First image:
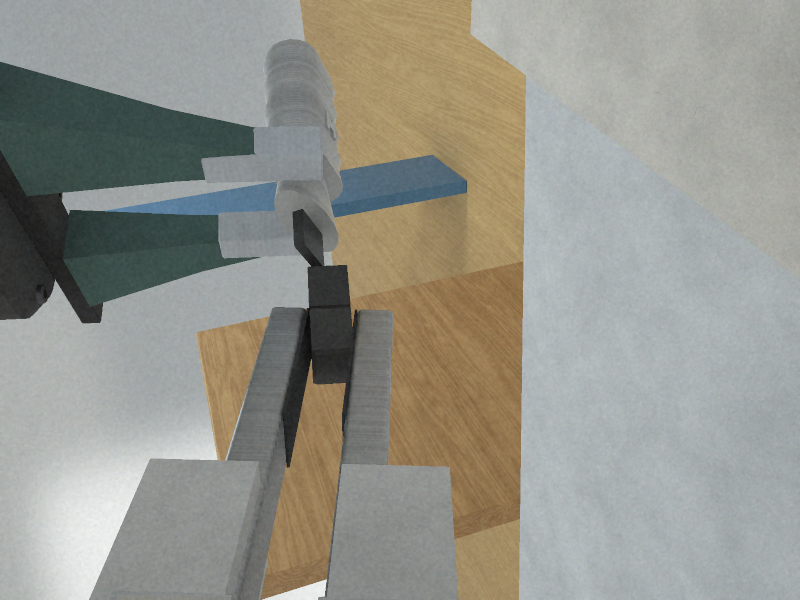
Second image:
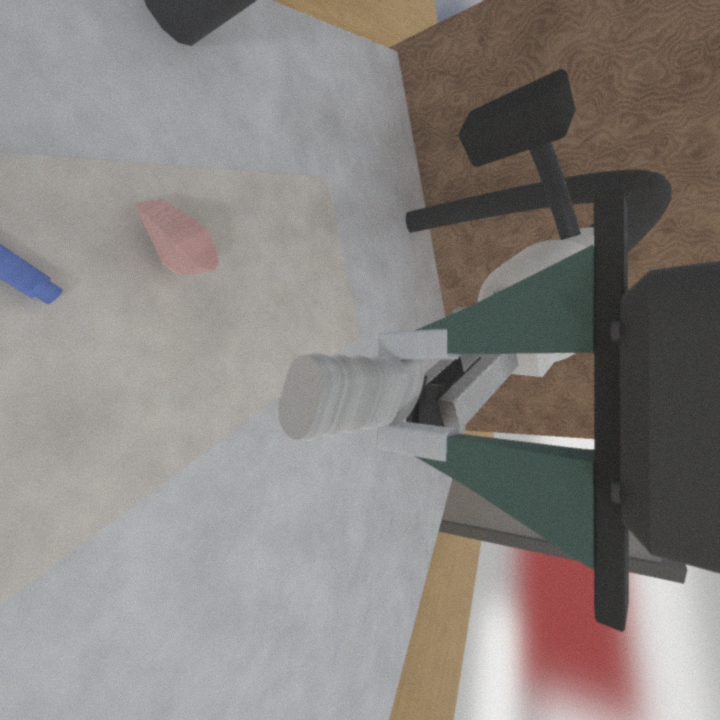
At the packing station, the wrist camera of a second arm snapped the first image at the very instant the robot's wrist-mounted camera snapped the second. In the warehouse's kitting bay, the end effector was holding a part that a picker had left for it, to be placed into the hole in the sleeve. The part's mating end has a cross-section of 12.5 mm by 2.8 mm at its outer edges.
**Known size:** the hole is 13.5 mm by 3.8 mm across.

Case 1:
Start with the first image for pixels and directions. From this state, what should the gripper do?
Twist the part 23° counterclockwise, as seen from its rear end. Shift the part 4 mm right and 9 mm away from the camera. Then push it straight in.
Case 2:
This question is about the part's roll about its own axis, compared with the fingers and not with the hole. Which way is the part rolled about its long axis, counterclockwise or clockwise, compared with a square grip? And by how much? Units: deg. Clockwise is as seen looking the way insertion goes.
23° clockwise
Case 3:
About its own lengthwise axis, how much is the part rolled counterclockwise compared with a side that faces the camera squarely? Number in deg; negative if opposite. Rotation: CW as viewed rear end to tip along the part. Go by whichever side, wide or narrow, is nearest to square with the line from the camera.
-22
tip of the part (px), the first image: (309, 257)
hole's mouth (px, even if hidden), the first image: (327, 284)
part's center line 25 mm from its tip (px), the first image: (305, 178)
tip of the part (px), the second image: (420, 388)
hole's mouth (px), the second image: (415, 408)
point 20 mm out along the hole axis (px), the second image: (387, 412)
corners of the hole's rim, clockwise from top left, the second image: (411, 392), (419, 393), (418, 424), (411, 423)
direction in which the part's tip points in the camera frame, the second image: [0.65, 0.02, 0.76]
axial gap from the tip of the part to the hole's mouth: 3 mm
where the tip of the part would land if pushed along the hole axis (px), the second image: (423, 388)
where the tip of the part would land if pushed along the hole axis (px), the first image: (310, 267)
